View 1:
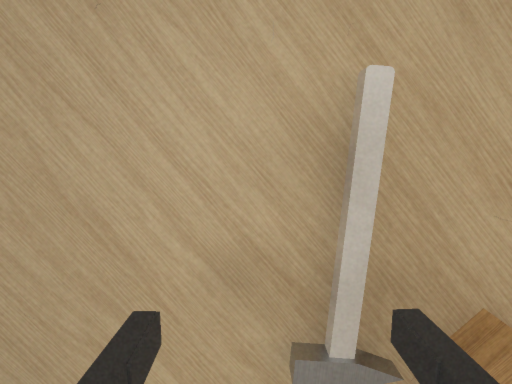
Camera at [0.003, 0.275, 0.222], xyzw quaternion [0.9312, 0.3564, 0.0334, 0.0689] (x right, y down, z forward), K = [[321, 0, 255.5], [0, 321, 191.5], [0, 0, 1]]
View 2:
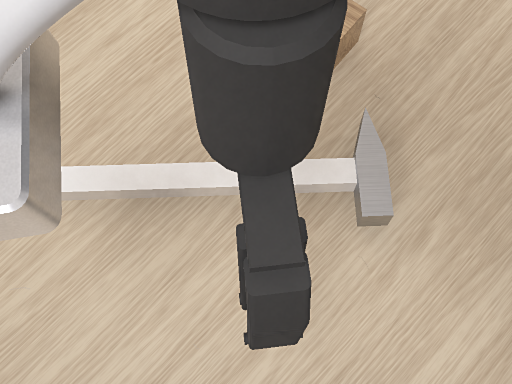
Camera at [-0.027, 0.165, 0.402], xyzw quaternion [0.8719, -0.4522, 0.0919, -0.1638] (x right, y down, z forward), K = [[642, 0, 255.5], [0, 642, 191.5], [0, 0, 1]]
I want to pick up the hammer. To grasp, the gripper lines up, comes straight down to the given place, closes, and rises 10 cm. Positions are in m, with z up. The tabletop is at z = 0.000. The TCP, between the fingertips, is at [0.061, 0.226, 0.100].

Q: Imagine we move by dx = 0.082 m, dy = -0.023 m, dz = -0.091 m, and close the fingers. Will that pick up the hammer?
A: Yes

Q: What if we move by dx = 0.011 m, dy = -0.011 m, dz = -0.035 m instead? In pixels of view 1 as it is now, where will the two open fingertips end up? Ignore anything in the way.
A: [181, 317] and [362, 315]

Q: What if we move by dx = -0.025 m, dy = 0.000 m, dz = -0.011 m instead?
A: [123, 277] and [340, 276]

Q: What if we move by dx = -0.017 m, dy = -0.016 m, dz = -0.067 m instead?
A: [153, 267] and [307, 266]

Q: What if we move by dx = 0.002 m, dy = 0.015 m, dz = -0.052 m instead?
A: [207, 258] and [373, 257]

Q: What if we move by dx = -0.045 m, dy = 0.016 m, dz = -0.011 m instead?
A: [108, 222] and [332, 220]
